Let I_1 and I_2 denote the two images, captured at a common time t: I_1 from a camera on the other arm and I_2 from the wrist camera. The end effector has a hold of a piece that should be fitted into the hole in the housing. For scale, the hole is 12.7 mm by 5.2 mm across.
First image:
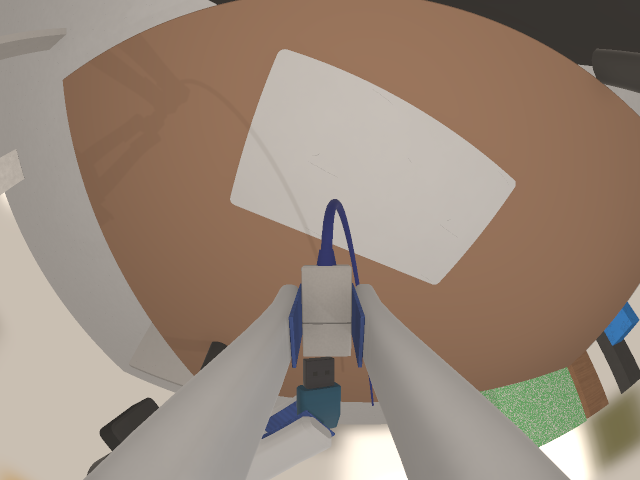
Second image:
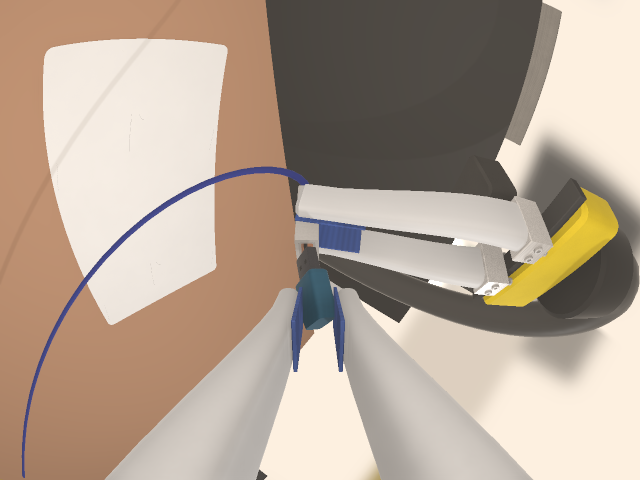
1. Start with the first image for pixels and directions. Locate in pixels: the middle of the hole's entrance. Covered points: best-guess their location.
(327, 351)

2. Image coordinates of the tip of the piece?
(318, 358)

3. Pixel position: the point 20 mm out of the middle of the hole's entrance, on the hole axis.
(327, 393)

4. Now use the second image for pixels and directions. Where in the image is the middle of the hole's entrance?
(307, 251)

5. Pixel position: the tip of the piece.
(305, 254)

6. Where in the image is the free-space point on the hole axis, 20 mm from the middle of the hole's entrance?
(306, 292)

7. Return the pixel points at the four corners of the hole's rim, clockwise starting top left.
(300, 243), (312, 243), (313, 258), (302, 258)

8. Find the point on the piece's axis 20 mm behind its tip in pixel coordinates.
(314, 296)

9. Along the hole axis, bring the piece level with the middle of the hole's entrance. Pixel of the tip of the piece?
(305, 247)

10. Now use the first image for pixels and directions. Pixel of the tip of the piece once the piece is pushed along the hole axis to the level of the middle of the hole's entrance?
(318, 350)

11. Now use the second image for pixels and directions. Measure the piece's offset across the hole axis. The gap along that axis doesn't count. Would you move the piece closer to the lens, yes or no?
No

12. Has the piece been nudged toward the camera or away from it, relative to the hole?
Toward it

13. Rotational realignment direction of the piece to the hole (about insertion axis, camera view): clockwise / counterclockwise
counterclockwise

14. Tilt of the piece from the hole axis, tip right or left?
Left

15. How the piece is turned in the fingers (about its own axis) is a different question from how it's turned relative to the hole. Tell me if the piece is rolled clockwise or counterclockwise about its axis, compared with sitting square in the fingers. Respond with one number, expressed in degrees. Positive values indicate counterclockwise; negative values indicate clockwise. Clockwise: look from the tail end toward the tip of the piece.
-26

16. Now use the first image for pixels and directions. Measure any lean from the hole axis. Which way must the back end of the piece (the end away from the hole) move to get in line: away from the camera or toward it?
Away from the camera
